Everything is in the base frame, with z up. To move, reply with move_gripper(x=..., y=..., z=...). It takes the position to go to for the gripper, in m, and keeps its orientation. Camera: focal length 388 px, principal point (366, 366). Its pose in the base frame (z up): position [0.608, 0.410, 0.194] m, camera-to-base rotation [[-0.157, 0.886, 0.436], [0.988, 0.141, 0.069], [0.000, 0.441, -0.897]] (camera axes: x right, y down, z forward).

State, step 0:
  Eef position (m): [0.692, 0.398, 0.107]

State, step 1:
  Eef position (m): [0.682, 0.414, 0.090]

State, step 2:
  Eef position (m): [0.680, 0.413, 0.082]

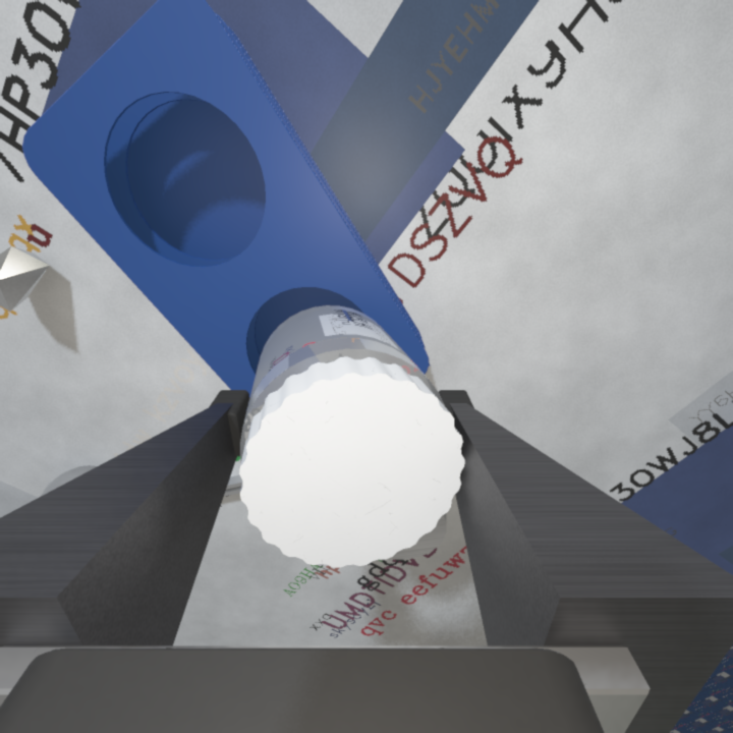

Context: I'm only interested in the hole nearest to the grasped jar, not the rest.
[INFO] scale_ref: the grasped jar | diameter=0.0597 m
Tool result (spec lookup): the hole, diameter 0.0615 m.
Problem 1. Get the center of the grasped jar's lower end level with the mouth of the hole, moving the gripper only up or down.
move_gripper(x=0.680, y=0.413, z=0.066)

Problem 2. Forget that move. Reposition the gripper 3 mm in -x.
move_gripper(x=0.677, y=0.413, z=0.082)

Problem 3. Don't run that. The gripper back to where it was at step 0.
move_gripper(x=0.692, y=0.398, z=0.107)
